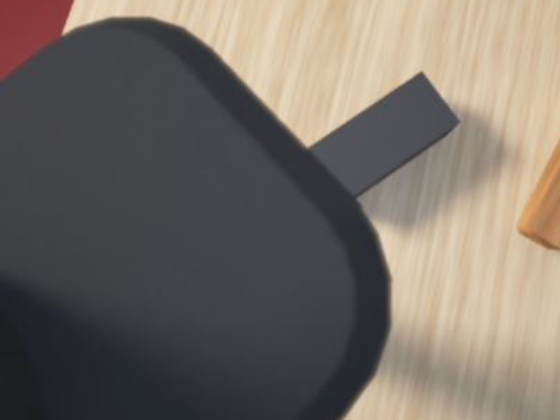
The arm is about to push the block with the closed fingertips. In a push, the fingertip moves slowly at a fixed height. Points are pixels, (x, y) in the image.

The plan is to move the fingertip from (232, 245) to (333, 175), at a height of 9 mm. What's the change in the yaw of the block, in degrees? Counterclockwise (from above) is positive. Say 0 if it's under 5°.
0
